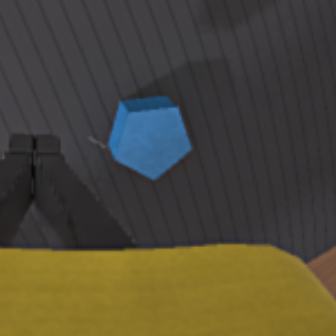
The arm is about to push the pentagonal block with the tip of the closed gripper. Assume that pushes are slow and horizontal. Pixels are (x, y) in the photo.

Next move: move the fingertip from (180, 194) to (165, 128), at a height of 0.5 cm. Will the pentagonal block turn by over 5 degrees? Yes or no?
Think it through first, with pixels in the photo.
In the photo, it goes mostly up.
The center of mass is at (148, 135).
The push's line passes right of the center of mass.
Pushing up, right of the center of mass, turns it counterclockwise.
Answer: Yes
